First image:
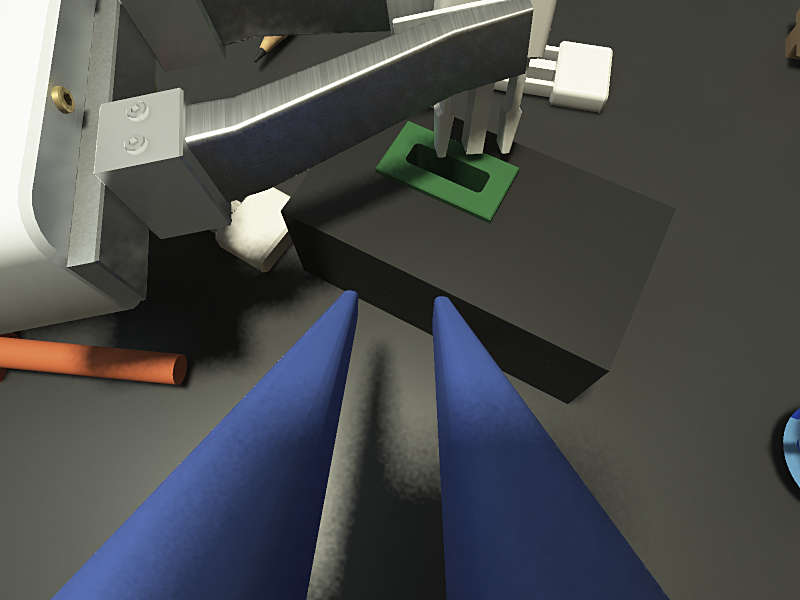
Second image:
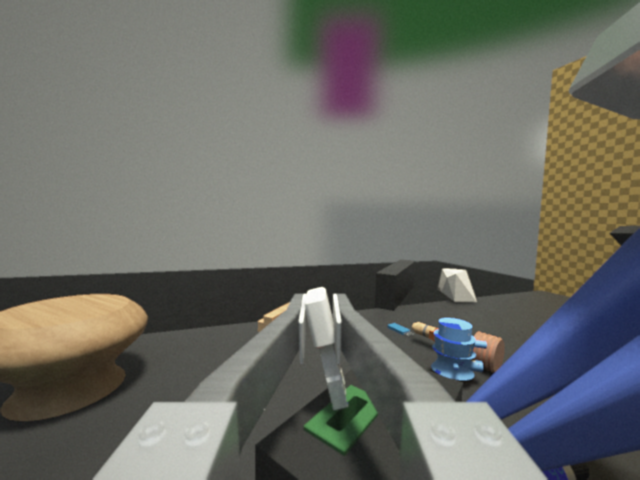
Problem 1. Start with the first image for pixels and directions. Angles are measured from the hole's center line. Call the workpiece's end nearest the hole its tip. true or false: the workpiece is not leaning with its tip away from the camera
true
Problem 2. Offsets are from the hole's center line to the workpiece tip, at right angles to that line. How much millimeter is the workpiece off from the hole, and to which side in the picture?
5.8 mm to the right
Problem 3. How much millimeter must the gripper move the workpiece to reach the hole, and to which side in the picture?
5.8 mm to the left
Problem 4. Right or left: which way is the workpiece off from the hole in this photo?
It's off to the right.
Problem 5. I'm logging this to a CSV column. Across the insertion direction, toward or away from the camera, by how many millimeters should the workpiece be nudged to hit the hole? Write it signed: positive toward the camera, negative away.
5.2
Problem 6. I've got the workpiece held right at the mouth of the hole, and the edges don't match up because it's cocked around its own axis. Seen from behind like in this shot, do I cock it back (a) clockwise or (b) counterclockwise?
a
